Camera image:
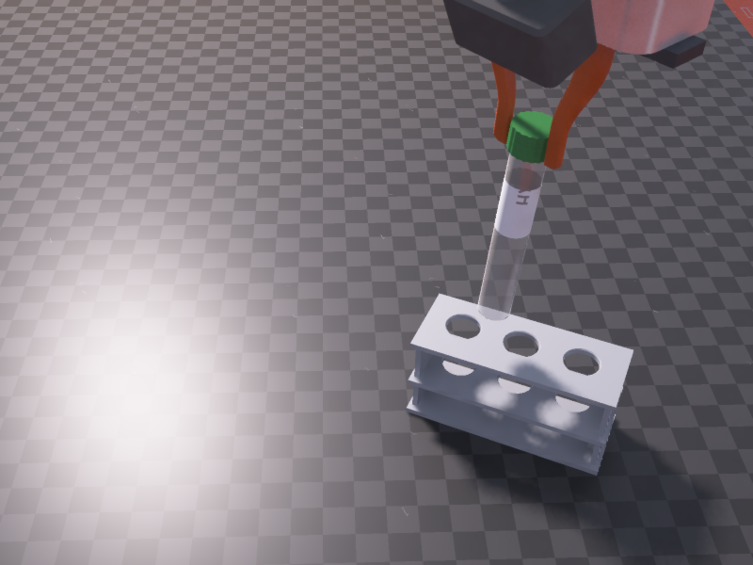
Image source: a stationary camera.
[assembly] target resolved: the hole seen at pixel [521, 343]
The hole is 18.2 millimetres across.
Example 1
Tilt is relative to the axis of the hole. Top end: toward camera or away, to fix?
away

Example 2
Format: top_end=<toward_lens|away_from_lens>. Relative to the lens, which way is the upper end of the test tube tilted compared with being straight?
top_end=toward_lens

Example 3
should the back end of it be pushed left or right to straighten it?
left

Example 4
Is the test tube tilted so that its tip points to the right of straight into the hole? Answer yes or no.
no

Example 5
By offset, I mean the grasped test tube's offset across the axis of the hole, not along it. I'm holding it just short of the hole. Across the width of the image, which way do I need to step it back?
To the right.
